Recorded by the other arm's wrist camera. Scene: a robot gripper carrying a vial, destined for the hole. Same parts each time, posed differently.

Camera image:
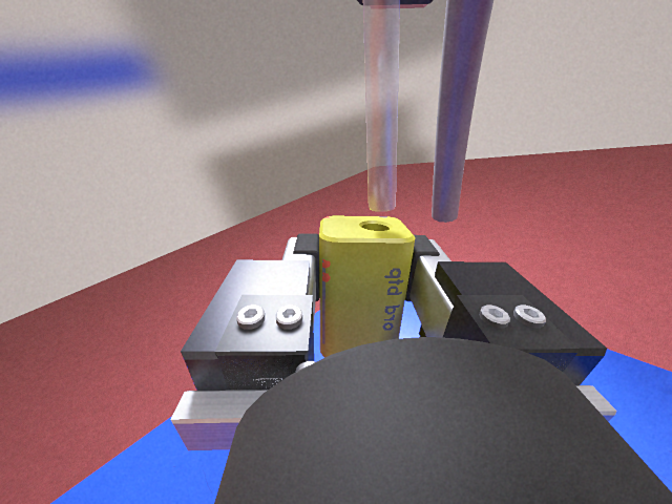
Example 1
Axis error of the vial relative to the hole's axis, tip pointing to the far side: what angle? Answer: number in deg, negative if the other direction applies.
2.2
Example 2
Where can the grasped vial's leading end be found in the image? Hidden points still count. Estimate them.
(381, 208)
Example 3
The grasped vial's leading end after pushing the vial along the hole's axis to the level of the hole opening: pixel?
(379, 228)
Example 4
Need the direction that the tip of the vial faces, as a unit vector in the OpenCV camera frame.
[0.08, 0.91, 0.41]

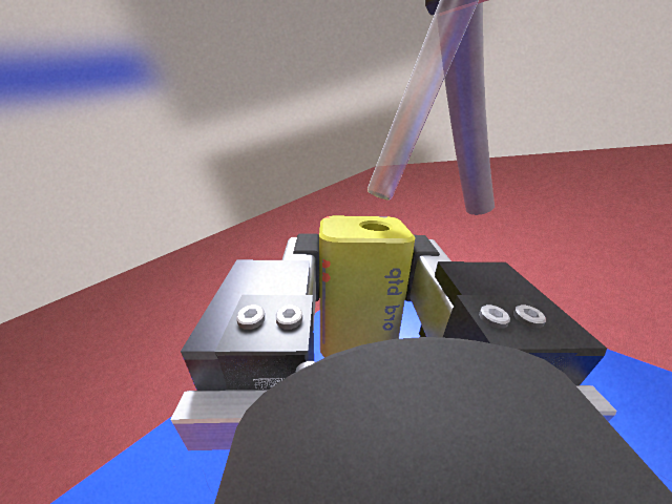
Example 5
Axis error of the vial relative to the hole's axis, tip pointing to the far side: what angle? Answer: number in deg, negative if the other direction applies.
0.3
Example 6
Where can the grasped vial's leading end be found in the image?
(378, 195)
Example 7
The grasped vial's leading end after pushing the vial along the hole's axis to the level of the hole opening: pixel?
(376, 225)
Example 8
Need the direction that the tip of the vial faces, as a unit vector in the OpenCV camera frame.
[-0.31, 0.85, 0.43]

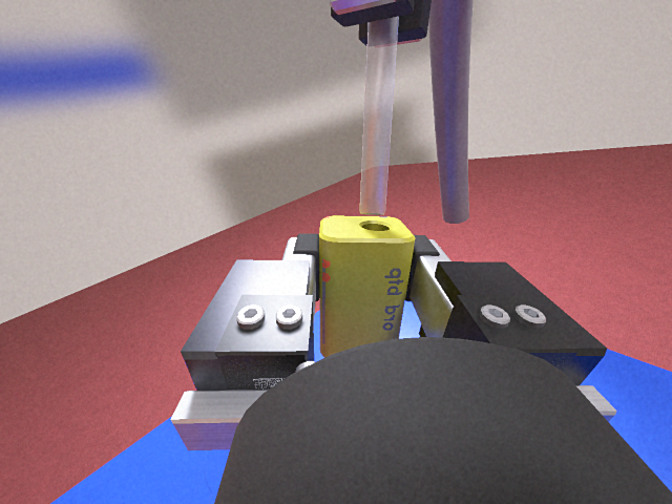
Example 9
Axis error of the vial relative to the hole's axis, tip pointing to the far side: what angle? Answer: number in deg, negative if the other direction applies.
-11.1
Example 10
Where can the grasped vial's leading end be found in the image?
(372, 213)
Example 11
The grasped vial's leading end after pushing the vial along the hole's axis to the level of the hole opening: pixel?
(371, 226)
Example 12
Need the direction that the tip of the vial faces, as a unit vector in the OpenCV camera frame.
[-0.03, 0.98, 0.21]

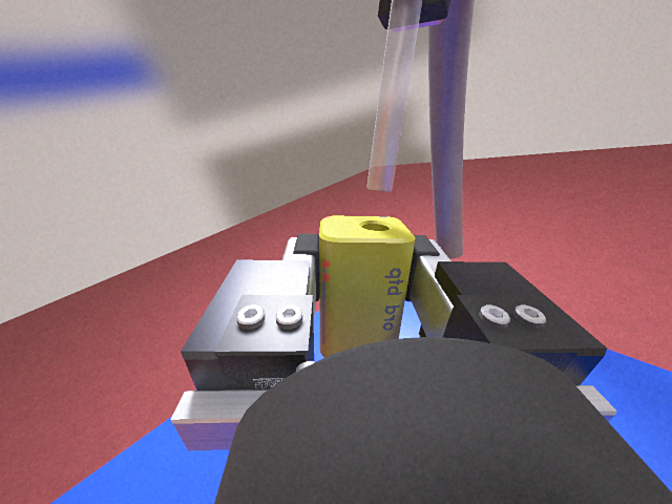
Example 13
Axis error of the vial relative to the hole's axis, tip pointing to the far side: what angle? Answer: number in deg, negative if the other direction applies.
-9.1
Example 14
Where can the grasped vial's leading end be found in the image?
(379, 190)
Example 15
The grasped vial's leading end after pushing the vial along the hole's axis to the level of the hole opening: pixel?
(376, 221)
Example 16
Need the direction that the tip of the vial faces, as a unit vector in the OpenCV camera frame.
[-0.11, 0.96, 0.26]

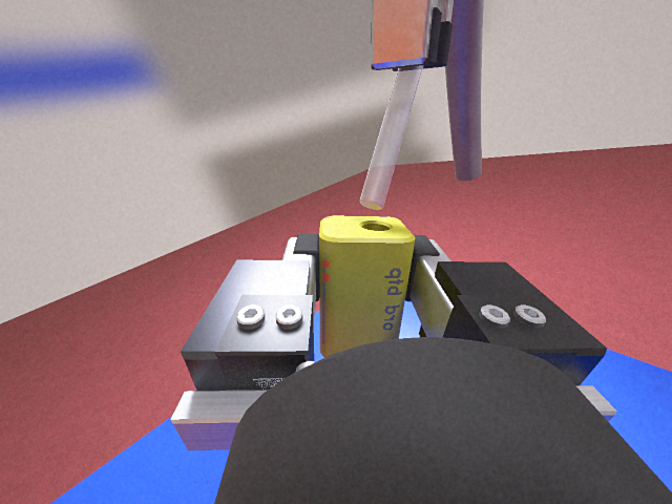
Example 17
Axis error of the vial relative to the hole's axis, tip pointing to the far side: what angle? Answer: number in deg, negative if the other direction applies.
-29.6
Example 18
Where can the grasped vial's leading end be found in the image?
(370, 205)
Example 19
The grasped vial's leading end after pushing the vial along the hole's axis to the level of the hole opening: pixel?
(369, 221)
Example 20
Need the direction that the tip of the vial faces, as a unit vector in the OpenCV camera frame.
[-0.28, 0.96, -0.08]

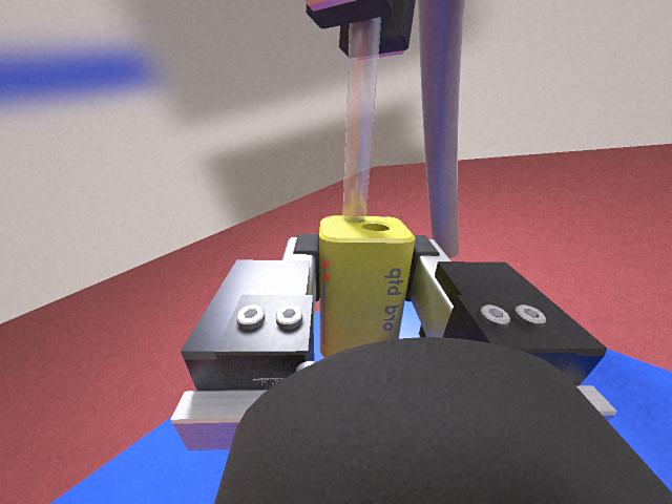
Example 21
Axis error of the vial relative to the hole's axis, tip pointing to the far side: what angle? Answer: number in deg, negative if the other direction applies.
0.0
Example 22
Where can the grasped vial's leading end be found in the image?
(354, 219)
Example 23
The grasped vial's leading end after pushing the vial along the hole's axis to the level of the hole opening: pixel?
(354, 219)
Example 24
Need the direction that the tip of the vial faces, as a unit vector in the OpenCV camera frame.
[-0.03, 0.92, 0.40]

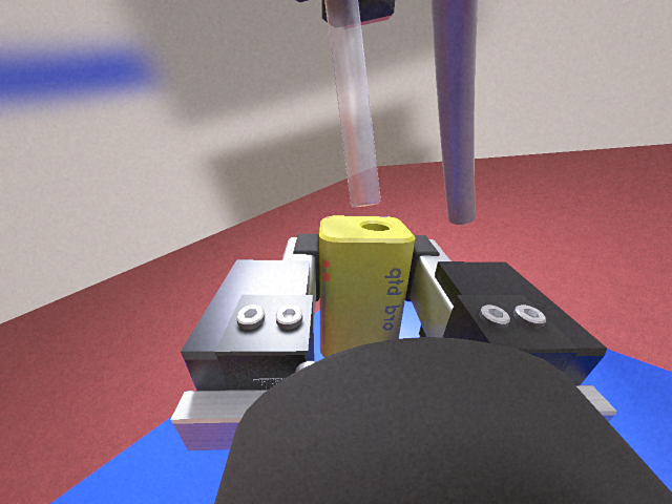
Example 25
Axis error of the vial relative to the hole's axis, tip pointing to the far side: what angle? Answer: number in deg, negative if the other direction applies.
-16.1
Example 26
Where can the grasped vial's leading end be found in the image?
(365, 205)
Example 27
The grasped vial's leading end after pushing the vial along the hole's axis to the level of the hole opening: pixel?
(363, 237)
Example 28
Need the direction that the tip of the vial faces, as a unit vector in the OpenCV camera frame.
[0.13, 0.99, 0.10]

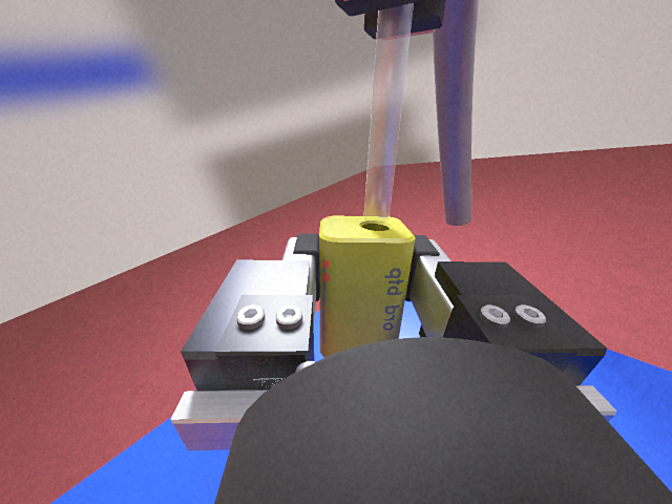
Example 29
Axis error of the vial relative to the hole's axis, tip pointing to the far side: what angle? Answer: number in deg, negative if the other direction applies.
0.0
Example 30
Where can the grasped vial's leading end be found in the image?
(376, 219)
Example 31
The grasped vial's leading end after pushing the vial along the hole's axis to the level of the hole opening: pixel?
(375, 225)
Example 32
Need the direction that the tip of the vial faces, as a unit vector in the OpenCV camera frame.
[-0.03, 0.92, 0.40]
